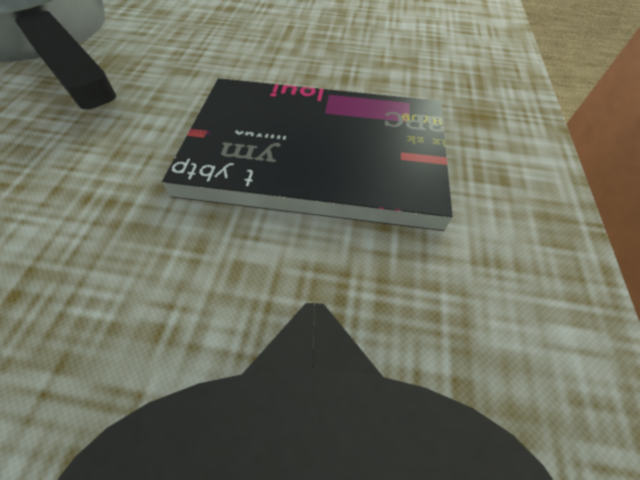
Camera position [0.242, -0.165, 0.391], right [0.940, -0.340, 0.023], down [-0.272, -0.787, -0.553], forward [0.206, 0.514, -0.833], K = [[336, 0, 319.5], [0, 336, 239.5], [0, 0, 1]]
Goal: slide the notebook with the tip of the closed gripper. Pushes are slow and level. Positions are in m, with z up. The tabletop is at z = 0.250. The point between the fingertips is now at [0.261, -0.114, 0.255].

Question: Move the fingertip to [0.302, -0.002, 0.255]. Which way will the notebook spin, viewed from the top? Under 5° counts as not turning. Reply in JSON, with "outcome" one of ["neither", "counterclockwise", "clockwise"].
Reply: {"outcome": "neither"}
